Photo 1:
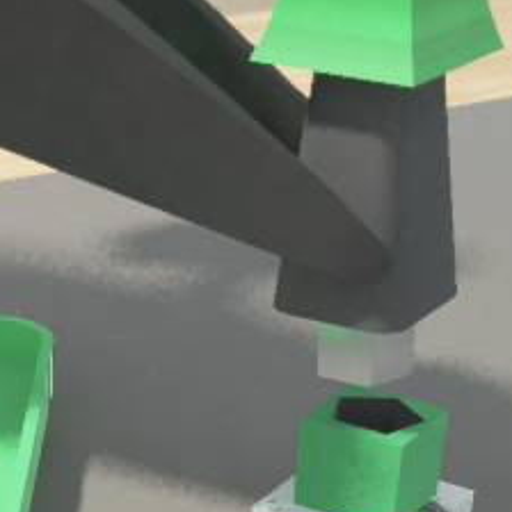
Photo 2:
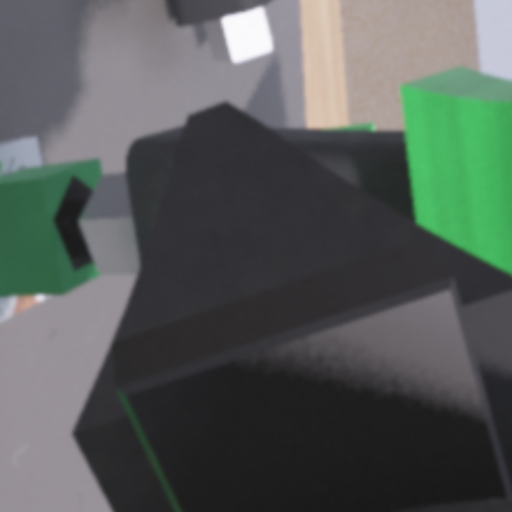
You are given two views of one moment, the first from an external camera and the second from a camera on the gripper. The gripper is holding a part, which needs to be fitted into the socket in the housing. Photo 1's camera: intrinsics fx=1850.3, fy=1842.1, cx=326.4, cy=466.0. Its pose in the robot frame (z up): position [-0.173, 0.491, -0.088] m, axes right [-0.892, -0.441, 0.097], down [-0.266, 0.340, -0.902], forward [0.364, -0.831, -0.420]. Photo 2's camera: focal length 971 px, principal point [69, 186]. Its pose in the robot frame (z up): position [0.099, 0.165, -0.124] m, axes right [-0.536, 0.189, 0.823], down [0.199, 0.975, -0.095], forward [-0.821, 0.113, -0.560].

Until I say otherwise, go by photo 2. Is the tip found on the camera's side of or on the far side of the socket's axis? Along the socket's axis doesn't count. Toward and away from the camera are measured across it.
Camera's side
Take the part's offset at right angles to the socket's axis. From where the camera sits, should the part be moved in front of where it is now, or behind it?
behind
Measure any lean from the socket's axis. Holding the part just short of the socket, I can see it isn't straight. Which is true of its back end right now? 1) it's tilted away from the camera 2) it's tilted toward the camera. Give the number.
2
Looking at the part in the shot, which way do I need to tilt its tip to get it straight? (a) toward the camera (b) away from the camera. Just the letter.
a
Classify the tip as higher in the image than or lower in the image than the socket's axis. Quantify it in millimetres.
Lower, 0.8 mm
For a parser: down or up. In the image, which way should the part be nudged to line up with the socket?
up
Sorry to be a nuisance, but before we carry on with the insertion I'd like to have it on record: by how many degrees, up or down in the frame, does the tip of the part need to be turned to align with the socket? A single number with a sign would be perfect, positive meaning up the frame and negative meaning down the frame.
-2°
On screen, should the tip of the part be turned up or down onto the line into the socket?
down
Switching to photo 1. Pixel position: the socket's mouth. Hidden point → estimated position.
[376, 413]
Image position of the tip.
[362, 370]
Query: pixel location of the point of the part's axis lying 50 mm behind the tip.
[377, 108]
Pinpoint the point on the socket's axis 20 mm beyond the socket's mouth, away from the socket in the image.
[387, 315]
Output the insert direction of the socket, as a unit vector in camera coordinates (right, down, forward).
[-0.10, 0.90, 0.42]
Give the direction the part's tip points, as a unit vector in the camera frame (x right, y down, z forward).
[-0.05, 0.91, 0.42]
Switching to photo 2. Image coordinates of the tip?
[108, 226]
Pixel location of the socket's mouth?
[82, 223]
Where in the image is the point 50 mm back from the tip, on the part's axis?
[382, 211]
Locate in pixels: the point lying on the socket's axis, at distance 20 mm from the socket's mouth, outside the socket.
[176, 215]
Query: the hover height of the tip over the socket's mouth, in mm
8.0 mm
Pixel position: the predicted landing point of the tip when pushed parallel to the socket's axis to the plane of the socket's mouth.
[71, 229]
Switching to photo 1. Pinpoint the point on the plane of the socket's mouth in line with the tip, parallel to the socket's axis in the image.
[357, 408]
